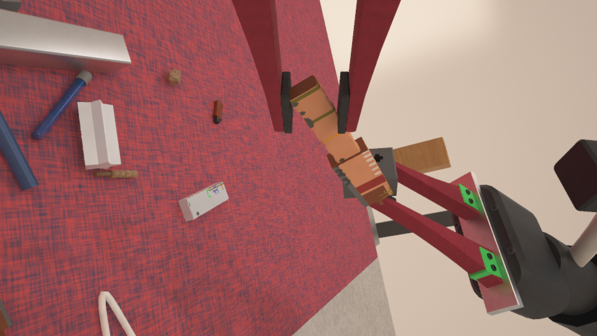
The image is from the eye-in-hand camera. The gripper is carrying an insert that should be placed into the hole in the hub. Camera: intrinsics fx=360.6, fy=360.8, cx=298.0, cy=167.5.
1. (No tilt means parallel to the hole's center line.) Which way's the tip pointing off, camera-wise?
Away from the camera.
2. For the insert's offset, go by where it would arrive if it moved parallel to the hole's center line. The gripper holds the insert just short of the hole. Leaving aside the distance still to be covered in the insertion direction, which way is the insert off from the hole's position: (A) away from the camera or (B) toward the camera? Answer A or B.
B
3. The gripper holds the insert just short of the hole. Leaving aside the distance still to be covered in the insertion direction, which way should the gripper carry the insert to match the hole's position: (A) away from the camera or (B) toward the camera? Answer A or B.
A
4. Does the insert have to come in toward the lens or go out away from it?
out
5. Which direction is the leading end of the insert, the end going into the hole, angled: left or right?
right
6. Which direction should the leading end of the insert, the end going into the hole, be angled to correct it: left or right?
left
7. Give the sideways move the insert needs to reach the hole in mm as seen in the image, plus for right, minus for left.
-1.9 mm
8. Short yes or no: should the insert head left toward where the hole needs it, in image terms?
Yes
